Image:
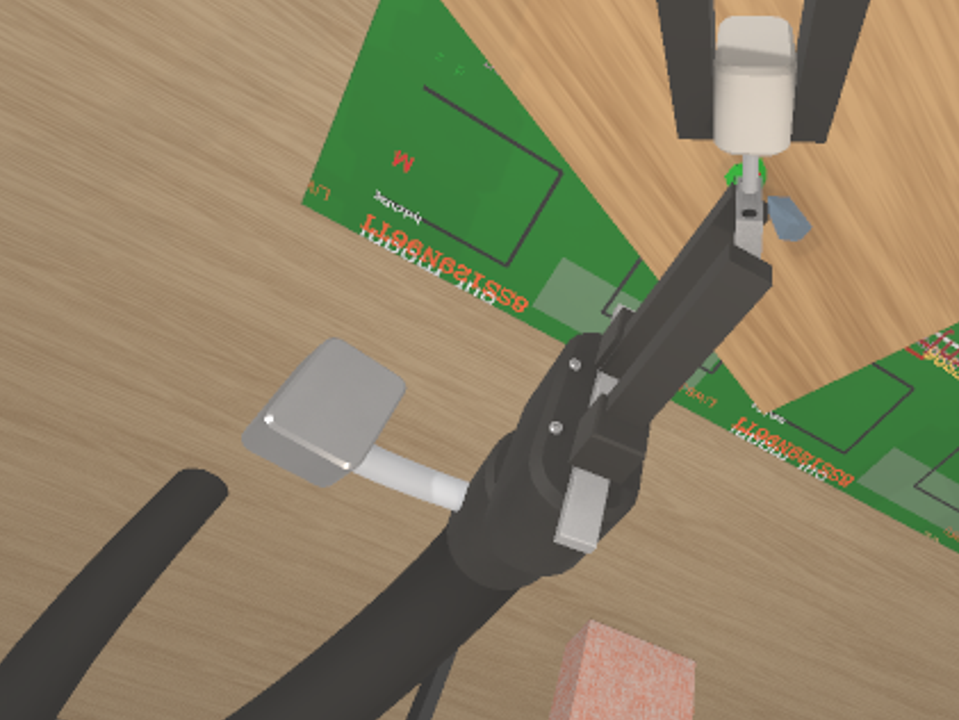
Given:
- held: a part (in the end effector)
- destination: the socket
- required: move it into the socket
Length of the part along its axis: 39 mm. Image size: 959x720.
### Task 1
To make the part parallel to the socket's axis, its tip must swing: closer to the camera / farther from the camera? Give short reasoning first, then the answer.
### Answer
Tip at (749, 173)
30 mm back along its center line: (754, 74)
If it were straight, that would be at (754, 71)
The difference has a component of 2.3 px closer to the camera
At about 1.31 px/mm, that's 2.3 / 1.31 = 1.8 mm
Its rear end leans asin(1.8 / 30) = 3° that way, so its tip points farther from the camera
So: Closer

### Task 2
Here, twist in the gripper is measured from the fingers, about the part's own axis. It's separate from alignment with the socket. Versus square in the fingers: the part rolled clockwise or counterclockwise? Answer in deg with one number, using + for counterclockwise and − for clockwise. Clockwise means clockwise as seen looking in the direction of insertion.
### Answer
-1

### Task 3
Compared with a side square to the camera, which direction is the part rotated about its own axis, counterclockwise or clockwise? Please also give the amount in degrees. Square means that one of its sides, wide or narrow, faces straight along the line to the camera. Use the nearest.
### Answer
Counterclockwise, 1 degree

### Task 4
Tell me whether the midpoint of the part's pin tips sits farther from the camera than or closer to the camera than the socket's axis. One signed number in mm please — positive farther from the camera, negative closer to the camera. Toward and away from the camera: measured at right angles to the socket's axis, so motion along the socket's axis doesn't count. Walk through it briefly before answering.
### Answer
Tip at (749, 173), socket at (749, 197)
Gap along the axis ≈ 11.5 mm
Pushed straight in, it lands at (748, 206)
Its miss has a component of 9.5 px closer to the camera
Scale that way ≈ 1.64 px/mm
Offset = 9.5 / 1.64 = 5.8 mm
So: -5.8
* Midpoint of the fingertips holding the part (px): (752, 115)
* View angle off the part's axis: 59 degrees
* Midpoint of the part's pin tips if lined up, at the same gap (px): (750, 164)
